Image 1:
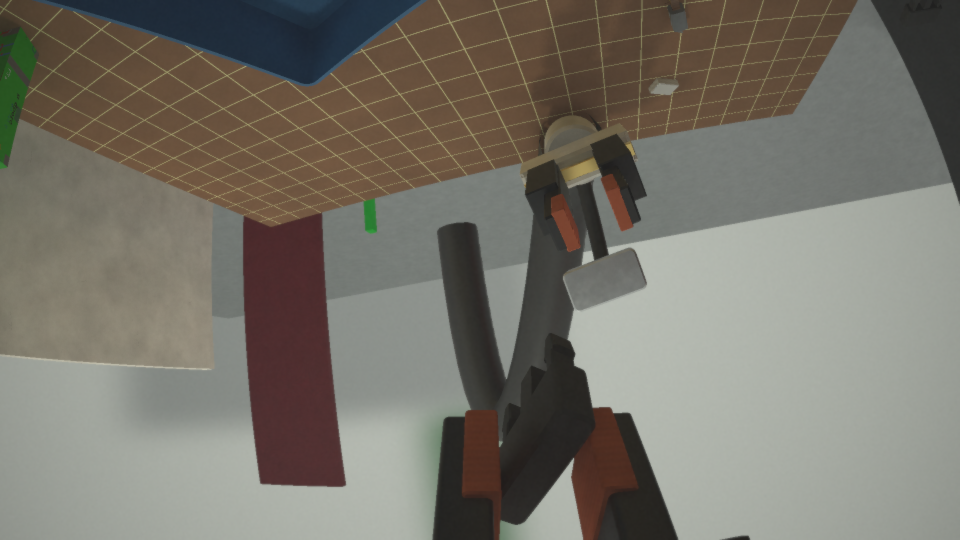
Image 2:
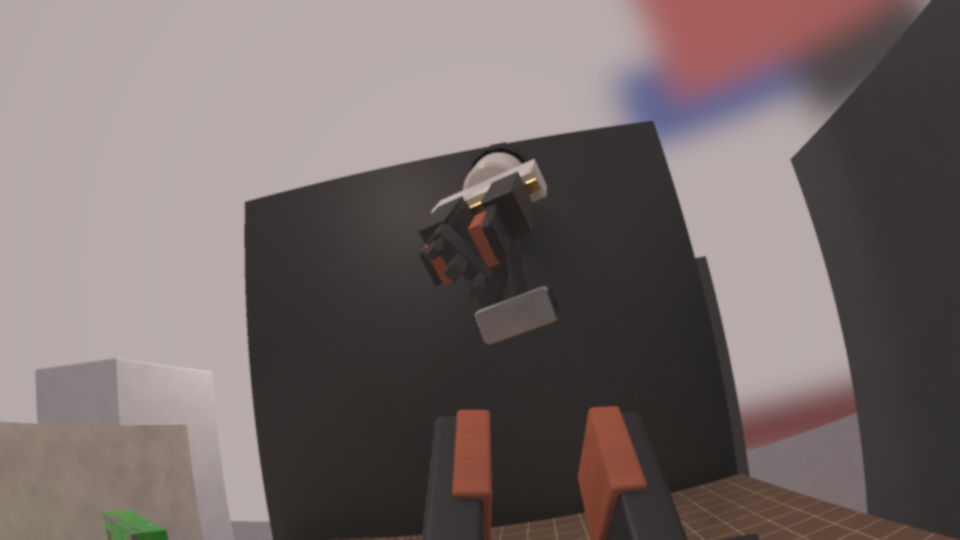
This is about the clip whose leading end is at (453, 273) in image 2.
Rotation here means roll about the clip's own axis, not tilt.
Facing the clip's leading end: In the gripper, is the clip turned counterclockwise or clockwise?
Counterclockwise
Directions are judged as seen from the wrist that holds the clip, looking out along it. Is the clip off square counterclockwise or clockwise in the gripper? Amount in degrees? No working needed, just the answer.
Clockwise, 24°
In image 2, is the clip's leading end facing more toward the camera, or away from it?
Toward
